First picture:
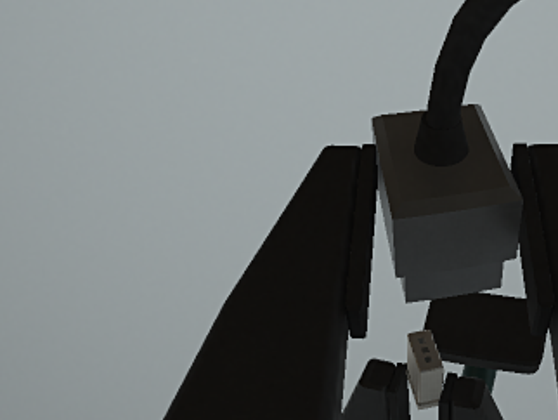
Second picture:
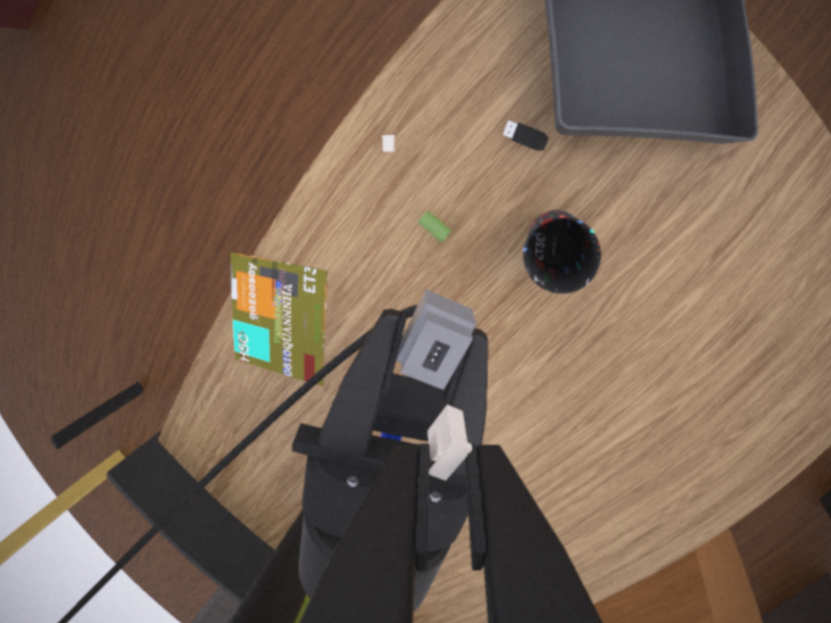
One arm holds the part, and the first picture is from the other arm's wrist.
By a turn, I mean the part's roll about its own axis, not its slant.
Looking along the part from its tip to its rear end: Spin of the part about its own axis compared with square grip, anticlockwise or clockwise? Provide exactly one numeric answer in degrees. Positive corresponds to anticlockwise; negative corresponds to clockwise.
30
